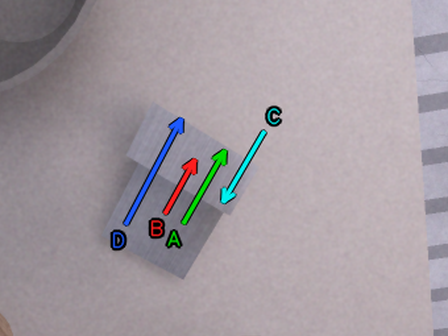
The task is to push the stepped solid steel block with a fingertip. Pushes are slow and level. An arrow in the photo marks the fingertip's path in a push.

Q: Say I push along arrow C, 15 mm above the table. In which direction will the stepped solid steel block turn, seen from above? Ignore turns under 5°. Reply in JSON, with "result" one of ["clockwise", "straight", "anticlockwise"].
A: {"result": "clockwise"}
